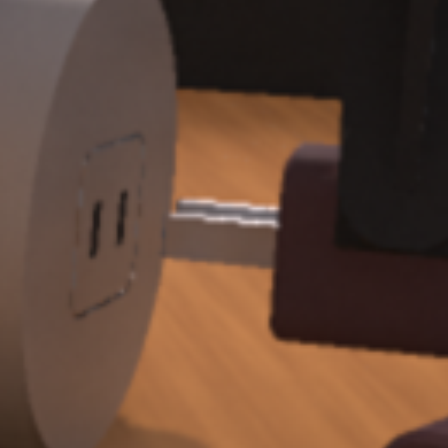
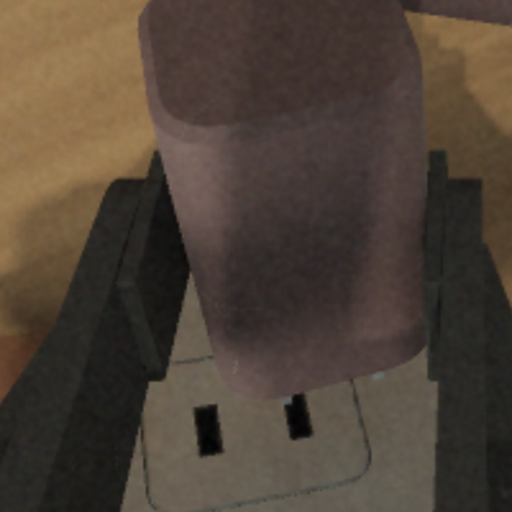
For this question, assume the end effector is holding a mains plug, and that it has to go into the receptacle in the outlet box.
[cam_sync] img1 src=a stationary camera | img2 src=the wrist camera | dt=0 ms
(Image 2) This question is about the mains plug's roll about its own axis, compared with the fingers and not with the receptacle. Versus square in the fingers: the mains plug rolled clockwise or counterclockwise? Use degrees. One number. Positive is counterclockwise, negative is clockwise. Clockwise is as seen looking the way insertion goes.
+17.4
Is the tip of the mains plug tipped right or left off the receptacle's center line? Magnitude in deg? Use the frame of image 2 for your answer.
right, 8.0°
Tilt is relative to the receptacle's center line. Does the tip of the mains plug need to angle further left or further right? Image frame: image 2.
Further left
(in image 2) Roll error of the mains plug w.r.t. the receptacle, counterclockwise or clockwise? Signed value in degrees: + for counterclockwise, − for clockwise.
+0.5
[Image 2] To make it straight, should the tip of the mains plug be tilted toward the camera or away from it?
The tip should be tilted 2.4° toward the camera.
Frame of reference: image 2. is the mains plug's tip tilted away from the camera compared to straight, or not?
yes
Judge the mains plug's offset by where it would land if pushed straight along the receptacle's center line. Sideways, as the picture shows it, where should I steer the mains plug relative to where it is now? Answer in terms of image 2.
Further left
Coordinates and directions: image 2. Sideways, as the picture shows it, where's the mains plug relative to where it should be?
Too far right
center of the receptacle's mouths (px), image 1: (108, 223)
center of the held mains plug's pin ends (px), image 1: (169, 227)
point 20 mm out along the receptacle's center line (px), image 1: (239, 241)
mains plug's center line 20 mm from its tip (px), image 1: (308, 241)
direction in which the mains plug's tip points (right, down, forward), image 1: [-0.99, -0.10, 0.08]
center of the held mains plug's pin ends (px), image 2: (328, 373)
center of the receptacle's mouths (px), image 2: (253, 421)
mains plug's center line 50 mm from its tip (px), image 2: (289, 120)
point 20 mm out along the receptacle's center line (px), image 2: (255, 335)
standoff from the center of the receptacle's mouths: 11.9 mm
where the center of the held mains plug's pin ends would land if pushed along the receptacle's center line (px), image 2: (324, 423)
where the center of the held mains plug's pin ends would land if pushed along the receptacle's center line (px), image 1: (89, 217)
